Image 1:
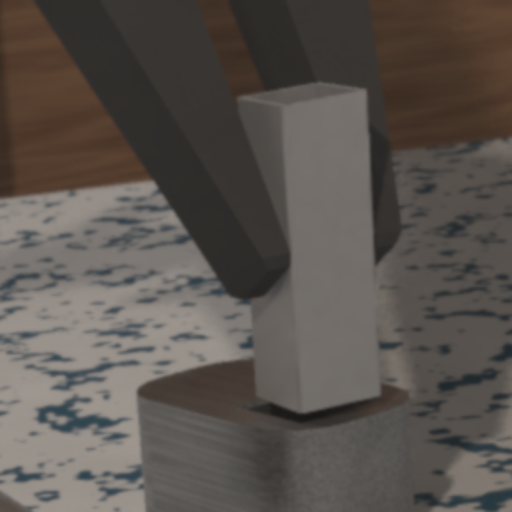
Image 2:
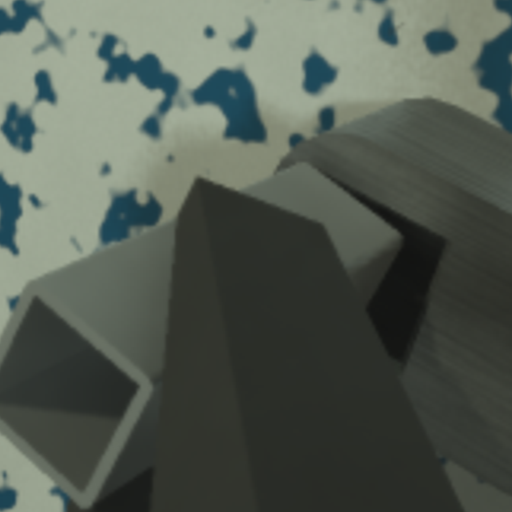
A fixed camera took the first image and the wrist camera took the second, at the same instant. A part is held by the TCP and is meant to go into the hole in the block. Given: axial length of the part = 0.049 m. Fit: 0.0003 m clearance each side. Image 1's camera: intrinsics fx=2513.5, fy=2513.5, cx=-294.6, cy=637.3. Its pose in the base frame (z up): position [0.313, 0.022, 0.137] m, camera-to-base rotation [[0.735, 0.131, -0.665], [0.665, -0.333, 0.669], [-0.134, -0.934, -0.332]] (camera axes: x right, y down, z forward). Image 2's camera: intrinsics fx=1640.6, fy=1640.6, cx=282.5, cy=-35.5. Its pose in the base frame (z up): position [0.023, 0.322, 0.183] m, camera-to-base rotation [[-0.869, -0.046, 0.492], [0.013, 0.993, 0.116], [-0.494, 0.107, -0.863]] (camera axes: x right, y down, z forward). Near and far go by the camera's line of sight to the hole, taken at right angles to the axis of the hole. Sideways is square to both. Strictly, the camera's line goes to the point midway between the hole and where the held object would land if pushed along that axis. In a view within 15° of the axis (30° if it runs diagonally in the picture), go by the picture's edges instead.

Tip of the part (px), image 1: [317, 395]
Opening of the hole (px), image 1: [308, 402]
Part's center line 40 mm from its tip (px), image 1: [304, 149]
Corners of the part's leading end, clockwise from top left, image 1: [253, 395], [334, 377], [383, 394], [300, 413]
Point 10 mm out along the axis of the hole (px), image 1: [304, 343]
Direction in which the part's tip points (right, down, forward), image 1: [0.13, 0.93, 0.33]
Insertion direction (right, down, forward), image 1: [0.13, 0.93, 0.33]
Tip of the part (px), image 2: [323, 250]
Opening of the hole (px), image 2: [360, 273]
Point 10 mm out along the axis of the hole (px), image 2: [318, 298]
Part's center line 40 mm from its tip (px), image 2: [116, 362]
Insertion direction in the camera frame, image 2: [0.49, -0.11, 0.86]
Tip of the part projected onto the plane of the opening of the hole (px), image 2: [333, 244]
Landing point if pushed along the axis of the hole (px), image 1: [318, 408]
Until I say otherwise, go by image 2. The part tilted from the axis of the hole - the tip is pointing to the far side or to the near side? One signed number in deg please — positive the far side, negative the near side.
0.0
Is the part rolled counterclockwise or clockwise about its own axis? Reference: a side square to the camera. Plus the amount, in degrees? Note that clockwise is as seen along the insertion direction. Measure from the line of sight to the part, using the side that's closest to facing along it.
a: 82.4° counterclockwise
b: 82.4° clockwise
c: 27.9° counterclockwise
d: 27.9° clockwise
c
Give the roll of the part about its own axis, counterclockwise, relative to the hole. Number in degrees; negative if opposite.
-9.3
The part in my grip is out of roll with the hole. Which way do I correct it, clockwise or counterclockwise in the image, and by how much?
Counterclockwise, by 9.3°.
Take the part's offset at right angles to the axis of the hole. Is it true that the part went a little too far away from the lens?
Yes
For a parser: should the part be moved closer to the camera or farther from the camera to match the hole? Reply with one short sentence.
It should be moved closer to the camera.
